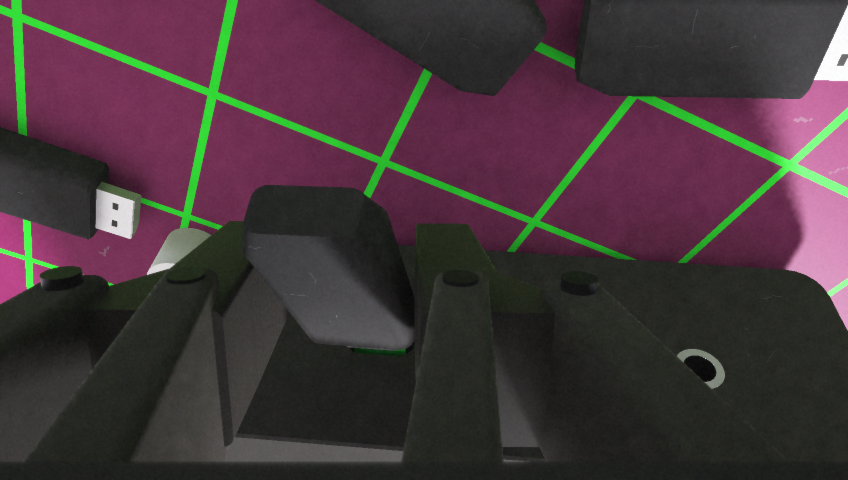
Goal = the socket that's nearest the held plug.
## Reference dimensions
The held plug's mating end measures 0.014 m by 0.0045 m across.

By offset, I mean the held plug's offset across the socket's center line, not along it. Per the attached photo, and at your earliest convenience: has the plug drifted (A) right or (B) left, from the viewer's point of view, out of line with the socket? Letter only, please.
B
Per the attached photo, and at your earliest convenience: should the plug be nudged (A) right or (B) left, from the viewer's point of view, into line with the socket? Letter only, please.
A
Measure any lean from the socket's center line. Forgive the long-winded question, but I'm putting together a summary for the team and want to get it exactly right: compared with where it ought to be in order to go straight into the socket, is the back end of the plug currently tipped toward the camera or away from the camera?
Toward
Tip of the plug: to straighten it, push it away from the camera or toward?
Toward
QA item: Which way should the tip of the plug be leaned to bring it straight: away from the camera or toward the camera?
The tip should be leaned 15.5° toward the camera.
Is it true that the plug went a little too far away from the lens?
No
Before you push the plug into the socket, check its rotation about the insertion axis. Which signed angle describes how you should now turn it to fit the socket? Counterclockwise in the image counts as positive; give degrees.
+2.9°
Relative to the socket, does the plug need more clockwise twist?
No.
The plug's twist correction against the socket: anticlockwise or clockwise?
The twist correction is anticlockwise.
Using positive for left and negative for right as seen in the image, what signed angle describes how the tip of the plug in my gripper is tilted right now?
-9.0°
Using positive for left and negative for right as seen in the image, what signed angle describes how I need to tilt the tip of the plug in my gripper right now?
9.0°
